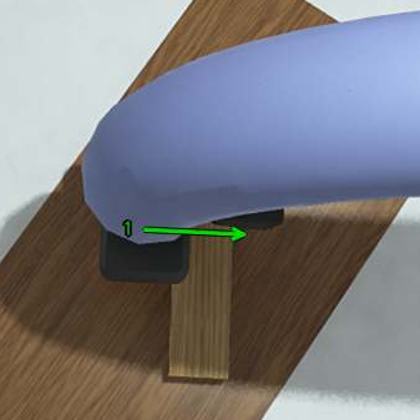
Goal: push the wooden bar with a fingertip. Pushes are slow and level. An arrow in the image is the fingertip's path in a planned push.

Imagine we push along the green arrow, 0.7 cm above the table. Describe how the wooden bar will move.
It slides, and turns clockwise by about 40° (seen from above).
